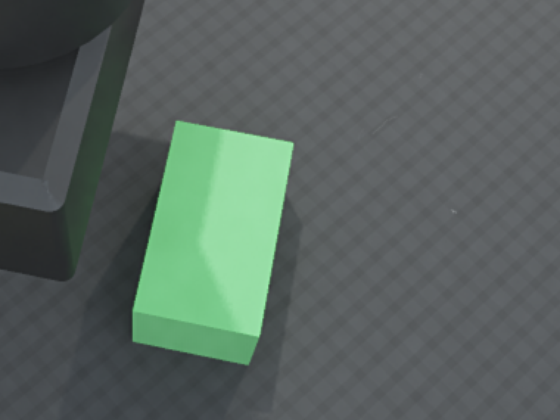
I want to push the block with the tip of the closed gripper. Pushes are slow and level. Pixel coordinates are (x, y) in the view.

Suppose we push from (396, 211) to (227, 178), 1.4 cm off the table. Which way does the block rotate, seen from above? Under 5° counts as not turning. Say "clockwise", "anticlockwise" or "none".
anticlockwise
